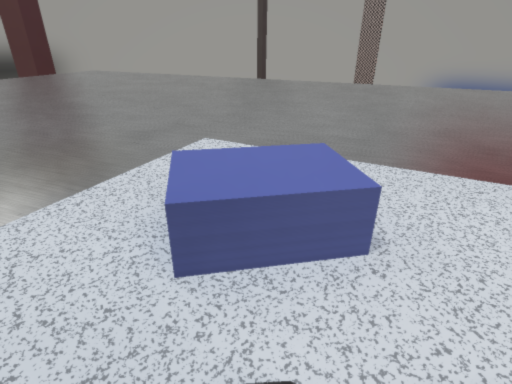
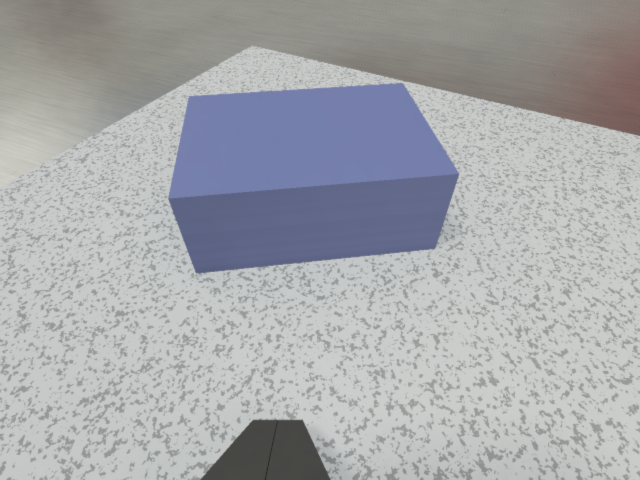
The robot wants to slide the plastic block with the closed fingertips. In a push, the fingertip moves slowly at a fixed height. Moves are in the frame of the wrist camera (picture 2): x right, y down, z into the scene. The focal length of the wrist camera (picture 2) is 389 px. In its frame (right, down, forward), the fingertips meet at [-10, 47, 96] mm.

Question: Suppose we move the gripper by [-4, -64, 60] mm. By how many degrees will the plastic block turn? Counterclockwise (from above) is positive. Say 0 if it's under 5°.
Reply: -16
